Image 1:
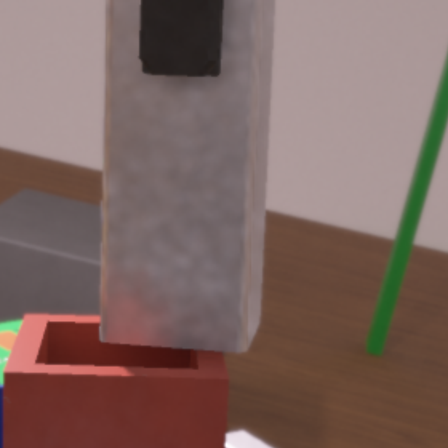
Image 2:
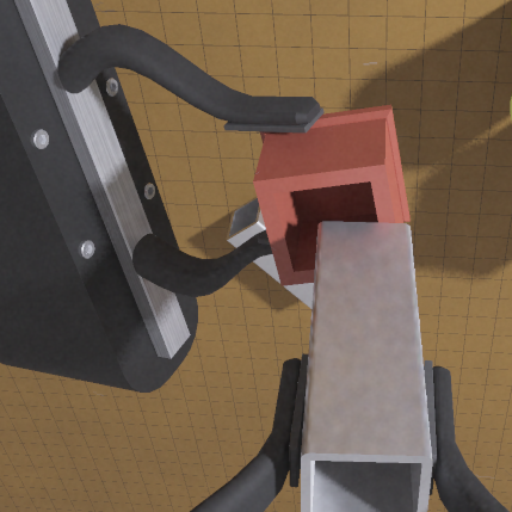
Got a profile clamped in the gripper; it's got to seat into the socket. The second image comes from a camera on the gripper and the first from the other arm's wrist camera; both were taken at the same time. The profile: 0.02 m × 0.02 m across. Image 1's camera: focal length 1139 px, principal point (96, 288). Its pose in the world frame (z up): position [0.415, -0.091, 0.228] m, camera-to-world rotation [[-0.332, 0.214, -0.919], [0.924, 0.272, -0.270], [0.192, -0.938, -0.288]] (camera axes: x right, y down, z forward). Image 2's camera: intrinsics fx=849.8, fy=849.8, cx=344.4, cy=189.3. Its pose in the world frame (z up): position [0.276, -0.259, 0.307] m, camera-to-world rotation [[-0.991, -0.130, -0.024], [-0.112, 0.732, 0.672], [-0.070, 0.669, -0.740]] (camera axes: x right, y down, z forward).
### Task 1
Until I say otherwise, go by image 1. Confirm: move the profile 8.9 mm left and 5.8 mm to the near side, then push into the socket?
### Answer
No. Tilt the profile's tail end 2° to the near side, pivoting on its tip. Roll it 11° counterclockwise, as seen from its tail end. Then make that move, and push it straight in.

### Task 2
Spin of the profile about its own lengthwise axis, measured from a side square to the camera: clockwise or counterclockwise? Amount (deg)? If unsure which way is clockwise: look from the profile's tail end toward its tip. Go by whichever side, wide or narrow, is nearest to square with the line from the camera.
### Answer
clockwise, 9°
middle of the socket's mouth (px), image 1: (118, 343)
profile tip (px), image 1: (182, 330)
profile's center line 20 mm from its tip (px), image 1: (187, 188)
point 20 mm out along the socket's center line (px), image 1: (122, 198)
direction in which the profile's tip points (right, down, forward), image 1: [-0.02, 0.98, 0.20]
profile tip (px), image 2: (363, 260)
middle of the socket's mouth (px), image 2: (330, 228)
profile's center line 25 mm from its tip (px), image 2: (363, 335)
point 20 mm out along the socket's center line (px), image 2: (324, 285)
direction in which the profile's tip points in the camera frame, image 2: [0.01, -0.52, 0.86]
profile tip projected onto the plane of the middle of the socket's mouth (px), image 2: (363, 258)
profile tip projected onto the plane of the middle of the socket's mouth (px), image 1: (182, 334)
